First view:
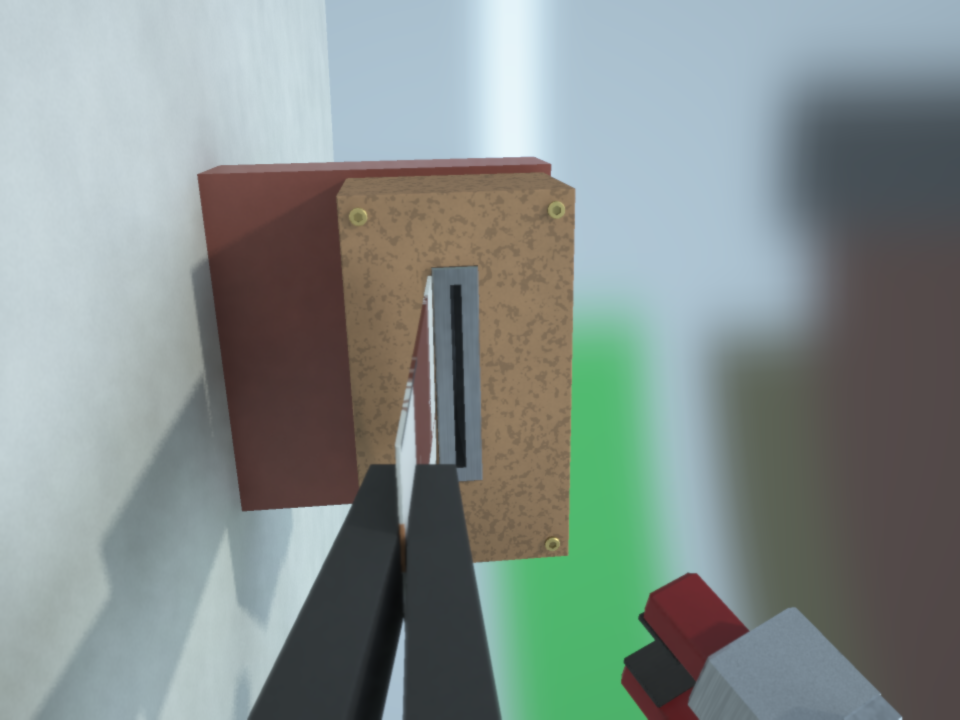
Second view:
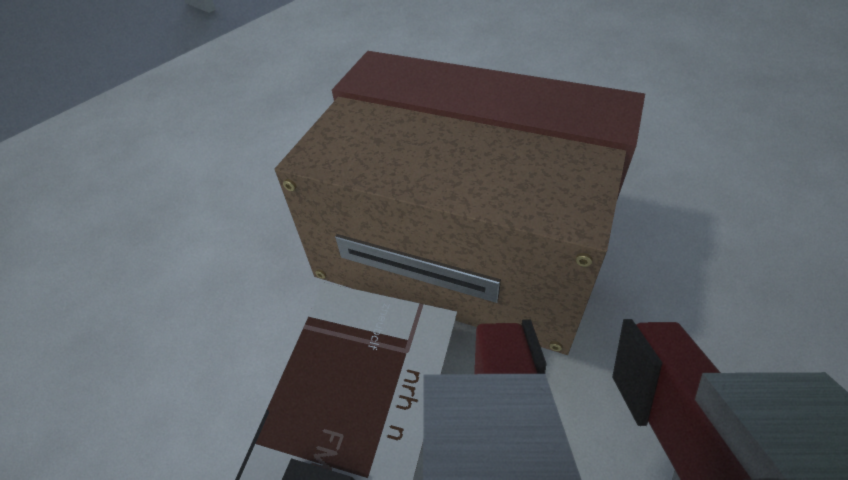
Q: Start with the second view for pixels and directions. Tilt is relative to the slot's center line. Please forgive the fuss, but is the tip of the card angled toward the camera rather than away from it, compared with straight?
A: Yes
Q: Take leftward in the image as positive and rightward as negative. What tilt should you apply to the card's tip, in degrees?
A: -7°
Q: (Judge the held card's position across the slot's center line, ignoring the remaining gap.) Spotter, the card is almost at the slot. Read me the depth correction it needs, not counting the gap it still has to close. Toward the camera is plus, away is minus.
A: +10 mm
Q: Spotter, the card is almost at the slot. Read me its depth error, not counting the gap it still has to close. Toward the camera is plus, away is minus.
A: -10 mm
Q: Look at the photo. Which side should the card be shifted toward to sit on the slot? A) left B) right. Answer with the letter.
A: B
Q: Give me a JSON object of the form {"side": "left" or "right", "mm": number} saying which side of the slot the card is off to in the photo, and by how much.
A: {"side": "left", "mm": 4}
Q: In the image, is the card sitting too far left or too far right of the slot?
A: Left
